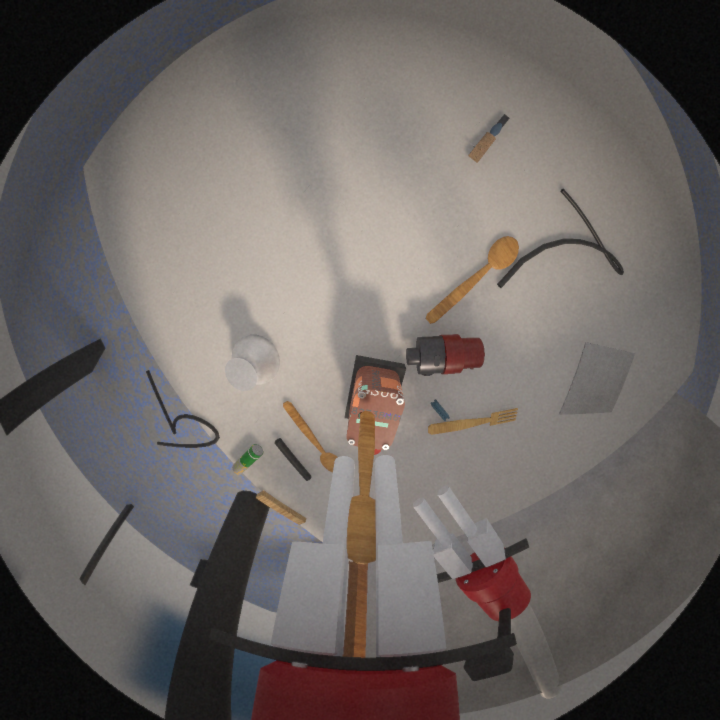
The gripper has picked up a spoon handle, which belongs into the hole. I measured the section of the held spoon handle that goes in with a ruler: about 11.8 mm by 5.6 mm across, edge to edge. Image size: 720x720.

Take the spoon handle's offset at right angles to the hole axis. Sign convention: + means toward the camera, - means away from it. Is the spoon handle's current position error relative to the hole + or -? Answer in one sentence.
The error is +.
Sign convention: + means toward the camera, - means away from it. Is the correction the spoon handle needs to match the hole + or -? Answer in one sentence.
The correction is -.
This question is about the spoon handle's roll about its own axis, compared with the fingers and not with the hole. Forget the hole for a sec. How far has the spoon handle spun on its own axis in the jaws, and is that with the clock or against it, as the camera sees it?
16.0 degrees with the clock
